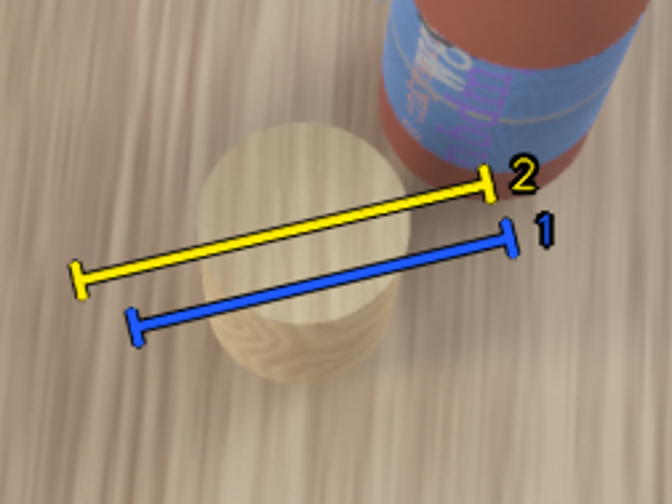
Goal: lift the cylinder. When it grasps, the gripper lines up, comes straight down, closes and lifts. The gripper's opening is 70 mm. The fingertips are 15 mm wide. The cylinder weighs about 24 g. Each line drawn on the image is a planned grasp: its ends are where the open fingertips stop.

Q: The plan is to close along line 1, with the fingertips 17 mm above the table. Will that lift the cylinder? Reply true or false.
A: true
